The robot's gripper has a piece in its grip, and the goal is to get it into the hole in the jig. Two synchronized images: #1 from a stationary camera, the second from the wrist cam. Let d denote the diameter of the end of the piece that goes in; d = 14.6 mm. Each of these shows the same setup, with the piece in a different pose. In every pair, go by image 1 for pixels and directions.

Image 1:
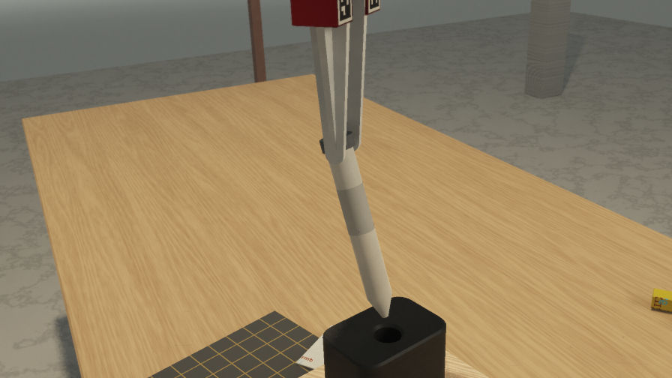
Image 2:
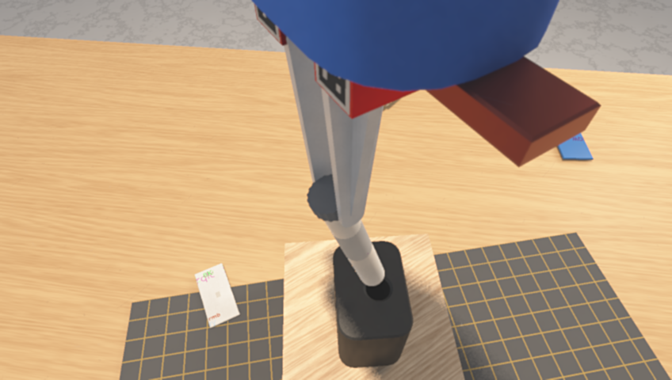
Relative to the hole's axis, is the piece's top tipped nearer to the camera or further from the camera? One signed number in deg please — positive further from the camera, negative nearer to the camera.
8
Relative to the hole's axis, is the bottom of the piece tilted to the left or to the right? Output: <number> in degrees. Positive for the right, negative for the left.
13
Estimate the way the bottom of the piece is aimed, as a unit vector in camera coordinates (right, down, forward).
[0.26, 0.93, 0.25]
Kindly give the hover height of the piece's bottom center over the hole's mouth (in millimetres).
10.3 mm

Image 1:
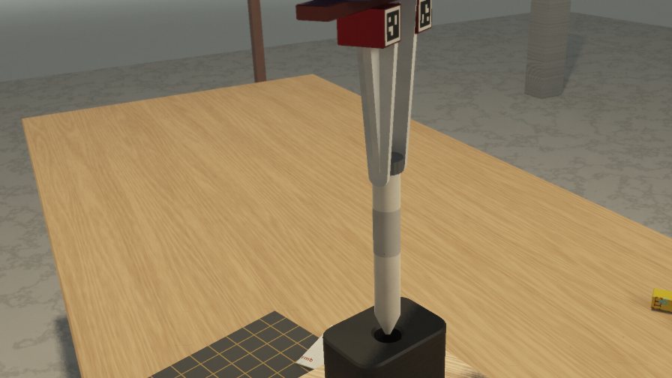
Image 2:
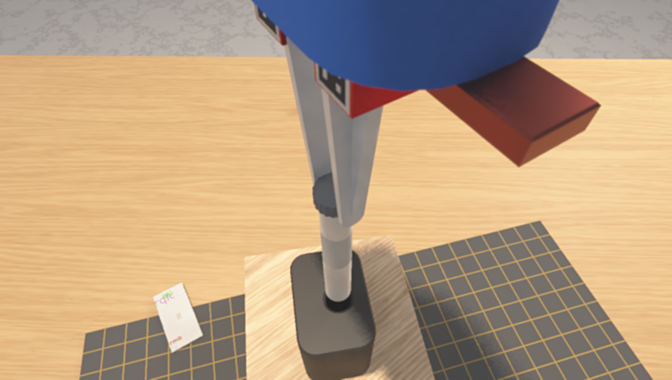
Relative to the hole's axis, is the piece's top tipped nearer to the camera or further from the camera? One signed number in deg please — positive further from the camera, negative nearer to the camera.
0
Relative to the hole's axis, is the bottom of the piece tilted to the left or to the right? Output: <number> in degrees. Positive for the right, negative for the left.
0
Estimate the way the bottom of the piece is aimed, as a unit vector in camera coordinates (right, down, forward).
[0.04, 0.92, 0.40]
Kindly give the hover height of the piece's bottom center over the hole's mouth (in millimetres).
0.1 mm

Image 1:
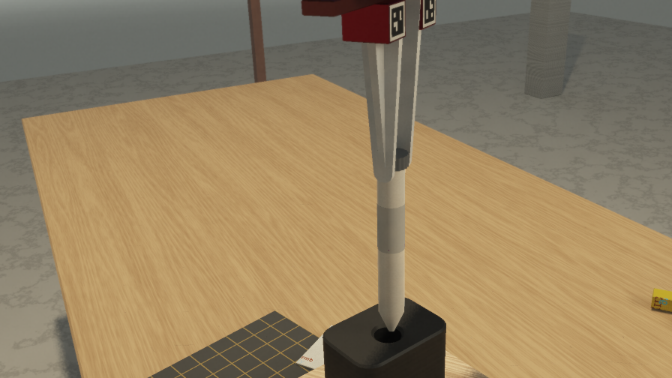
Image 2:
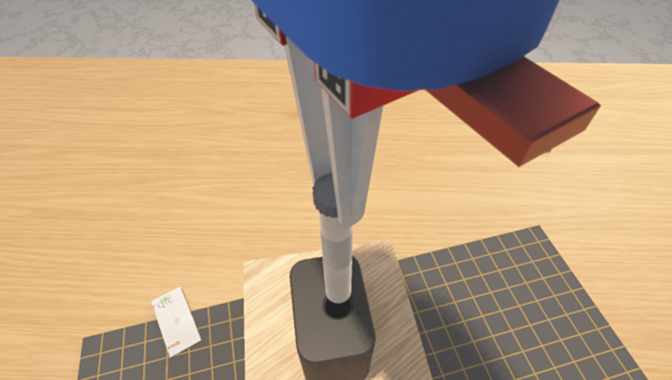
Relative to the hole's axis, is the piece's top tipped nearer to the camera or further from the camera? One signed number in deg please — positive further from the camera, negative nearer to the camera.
1
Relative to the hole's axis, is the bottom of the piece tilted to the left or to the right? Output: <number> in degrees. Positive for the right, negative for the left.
0
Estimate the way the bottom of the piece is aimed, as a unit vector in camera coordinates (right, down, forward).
[0.03, 0.92, 0.39]
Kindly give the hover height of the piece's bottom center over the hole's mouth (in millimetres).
1.6 mm

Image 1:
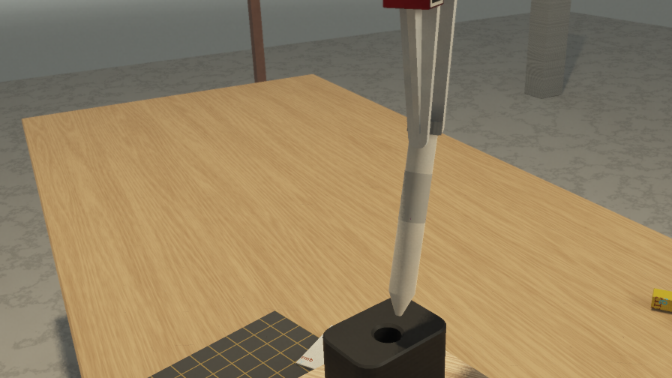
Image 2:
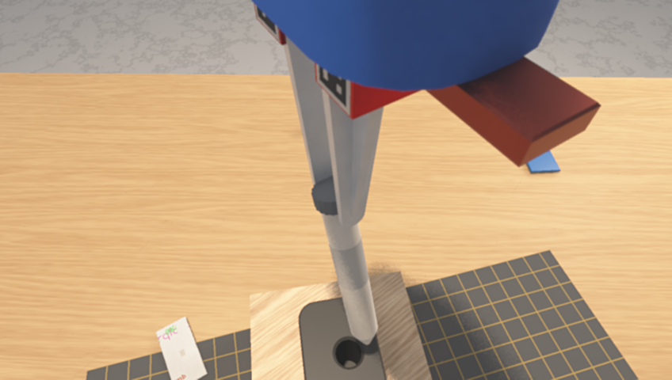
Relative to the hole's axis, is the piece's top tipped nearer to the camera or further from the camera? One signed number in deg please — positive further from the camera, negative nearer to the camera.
16
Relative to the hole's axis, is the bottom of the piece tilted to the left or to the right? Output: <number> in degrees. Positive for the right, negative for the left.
-8
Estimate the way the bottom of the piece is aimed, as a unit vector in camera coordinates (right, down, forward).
[-0.12, 0.98, 0.13]
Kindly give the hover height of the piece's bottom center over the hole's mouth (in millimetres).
17.7 mm

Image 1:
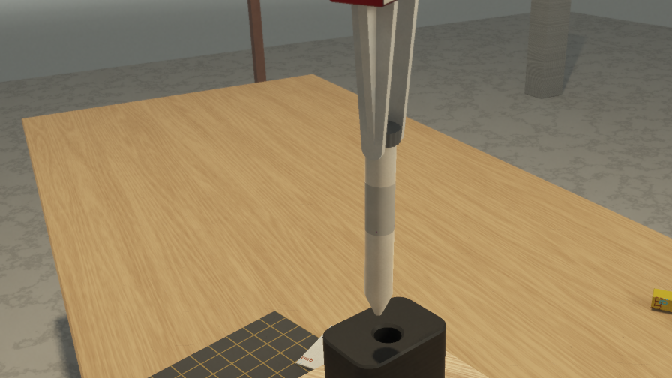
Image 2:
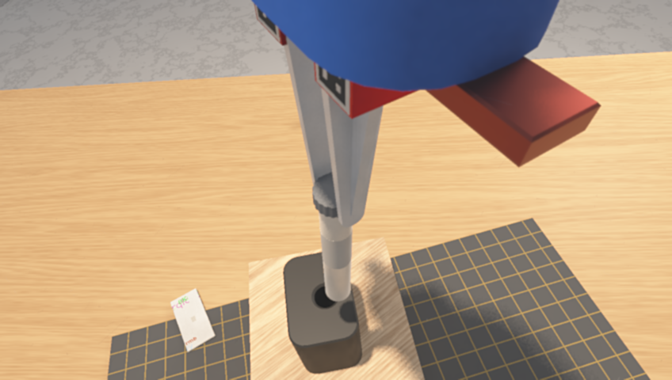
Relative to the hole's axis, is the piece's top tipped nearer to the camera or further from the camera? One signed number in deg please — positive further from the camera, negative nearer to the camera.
-4
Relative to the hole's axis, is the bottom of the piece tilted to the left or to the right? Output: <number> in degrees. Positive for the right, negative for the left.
-2
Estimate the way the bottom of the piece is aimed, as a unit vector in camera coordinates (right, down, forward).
[0.01, 0.89, 0.46]
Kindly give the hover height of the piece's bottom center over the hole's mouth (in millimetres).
23.8 mm

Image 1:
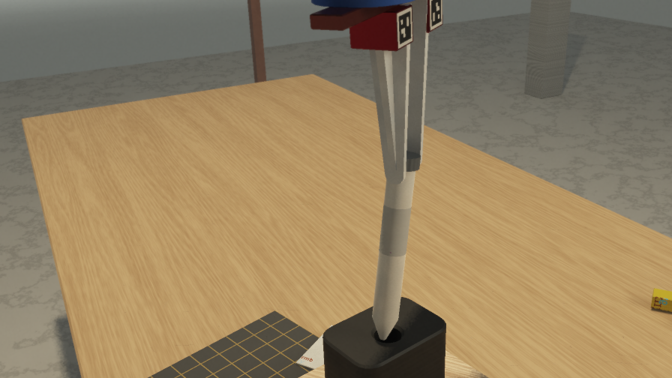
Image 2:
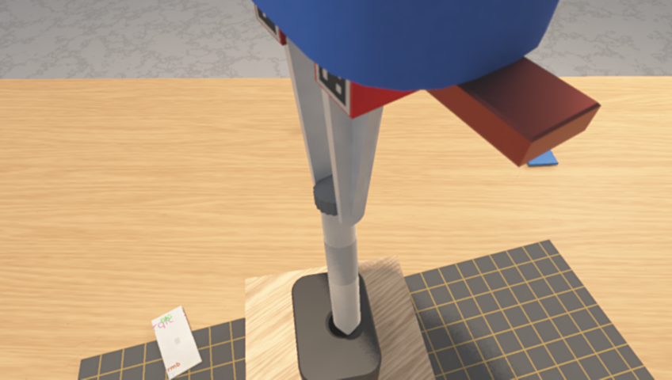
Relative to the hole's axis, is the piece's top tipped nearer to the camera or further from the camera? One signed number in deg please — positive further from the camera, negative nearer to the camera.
7
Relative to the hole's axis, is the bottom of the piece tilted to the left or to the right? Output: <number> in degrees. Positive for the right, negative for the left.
-6
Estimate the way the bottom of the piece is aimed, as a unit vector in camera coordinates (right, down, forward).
[-0.08, 0.95, 0.29]
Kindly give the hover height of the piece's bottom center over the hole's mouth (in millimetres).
0.6 mm
